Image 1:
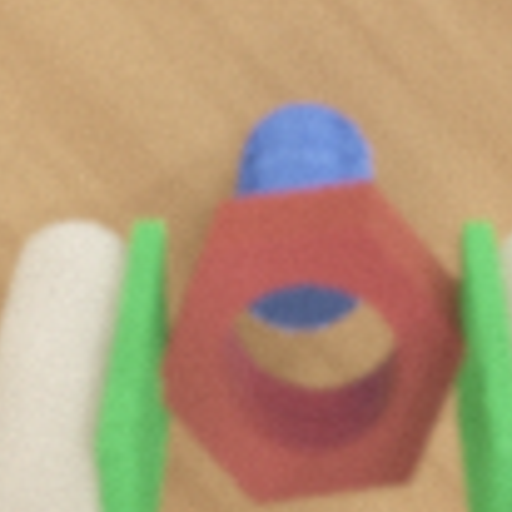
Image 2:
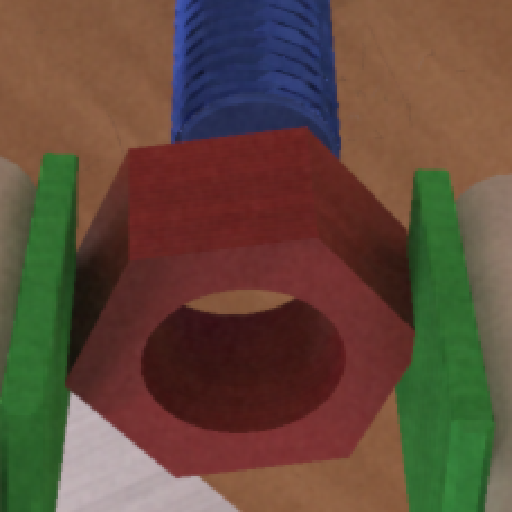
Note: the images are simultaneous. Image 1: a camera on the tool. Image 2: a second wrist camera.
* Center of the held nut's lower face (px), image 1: [316, 309]
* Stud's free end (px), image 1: [300, 266]
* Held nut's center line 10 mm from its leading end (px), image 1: [309, 367]
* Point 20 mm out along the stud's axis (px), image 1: [295, 387]
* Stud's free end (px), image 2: [255, 165]
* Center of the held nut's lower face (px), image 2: [236, 246]
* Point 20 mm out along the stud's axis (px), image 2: [259, 377]
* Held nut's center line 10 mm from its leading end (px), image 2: [243, 360]
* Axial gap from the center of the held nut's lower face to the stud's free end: 8.1 mm
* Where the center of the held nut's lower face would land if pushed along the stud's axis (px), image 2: [236, 166]
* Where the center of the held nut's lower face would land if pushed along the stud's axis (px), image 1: [317, 264]
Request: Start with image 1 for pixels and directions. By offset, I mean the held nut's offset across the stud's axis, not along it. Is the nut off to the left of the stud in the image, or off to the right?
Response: It's off to the right.
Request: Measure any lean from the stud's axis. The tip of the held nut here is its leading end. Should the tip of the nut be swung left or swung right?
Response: It should be swung left.
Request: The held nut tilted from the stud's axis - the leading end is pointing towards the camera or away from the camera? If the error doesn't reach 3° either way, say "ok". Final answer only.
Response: ok
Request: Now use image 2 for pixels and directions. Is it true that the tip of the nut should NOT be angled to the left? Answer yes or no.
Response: yes
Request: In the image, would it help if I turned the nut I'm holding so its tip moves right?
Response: Yes
